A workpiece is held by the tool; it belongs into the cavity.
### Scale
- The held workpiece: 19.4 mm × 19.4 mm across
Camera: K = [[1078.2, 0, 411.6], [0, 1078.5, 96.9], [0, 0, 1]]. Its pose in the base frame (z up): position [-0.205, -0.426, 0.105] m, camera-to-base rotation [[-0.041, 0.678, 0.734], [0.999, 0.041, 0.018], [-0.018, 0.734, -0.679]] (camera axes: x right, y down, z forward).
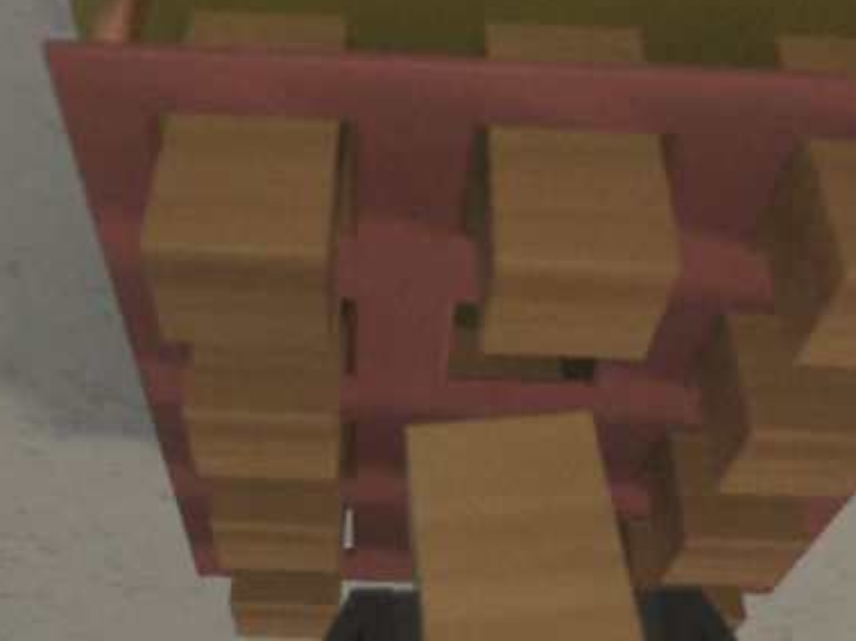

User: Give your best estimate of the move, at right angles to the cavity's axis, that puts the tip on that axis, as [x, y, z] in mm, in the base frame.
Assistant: [24.7, 8.1, 0.0]

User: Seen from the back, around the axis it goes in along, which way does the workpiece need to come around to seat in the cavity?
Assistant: Clockwise

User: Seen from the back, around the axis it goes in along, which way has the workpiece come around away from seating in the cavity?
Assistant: Counterclockwise

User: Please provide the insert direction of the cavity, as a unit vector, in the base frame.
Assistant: [0.00, 0.00, -1.00]

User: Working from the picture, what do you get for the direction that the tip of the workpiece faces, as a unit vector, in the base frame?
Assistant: [0.08, -0.10, -0.99]

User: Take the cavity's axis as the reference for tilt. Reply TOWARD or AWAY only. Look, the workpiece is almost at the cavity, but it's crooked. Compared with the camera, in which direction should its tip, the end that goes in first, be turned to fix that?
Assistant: TOWARD

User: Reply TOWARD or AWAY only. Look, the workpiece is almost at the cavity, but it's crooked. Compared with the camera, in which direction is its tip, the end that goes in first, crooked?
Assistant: AWAY

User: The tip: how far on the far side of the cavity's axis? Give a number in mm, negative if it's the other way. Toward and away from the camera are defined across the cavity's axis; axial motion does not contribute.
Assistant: -26

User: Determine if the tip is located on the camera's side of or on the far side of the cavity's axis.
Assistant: camera's side

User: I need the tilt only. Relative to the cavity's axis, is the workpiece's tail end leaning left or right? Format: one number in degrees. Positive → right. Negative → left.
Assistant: 6

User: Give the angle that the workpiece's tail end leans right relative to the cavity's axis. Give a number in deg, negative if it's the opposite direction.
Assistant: 6

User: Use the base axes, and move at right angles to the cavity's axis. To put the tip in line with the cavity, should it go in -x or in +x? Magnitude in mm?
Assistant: 25 mm +x
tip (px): [494, 463]
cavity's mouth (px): [526, 350]
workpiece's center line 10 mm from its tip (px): [507, 552]
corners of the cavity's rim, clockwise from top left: [455, 305], [617, 311], [590, 389], [444, 384]
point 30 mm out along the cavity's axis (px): [539, 562]
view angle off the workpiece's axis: 62°
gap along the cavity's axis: 28 mm
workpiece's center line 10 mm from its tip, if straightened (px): [497, 556]
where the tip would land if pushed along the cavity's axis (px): [486, 250]
